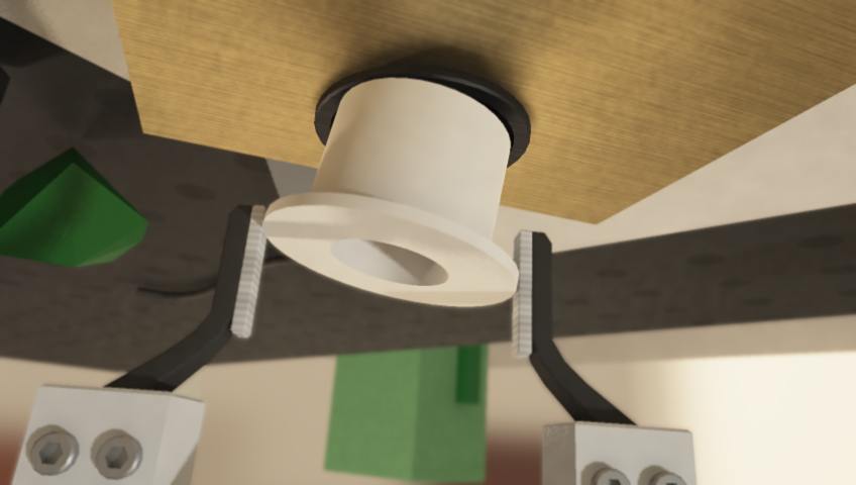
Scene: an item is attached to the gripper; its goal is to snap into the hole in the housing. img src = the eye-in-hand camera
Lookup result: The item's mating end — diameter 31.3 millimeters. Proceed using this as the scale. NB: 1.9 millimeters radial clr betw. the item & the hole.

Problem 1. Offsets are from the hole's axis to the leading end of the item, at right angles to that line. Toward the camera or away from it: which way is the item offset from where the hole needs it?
Toward
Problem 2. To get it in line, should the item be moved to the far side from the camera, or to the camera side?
To the far side from the camera, 7.0 mm.
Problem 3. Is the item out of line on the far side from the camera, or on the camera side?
On the camera side, 7.0 mm.
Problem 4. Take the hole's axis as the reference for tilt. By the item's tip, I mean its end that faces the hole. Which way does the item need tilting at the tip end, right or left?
Left
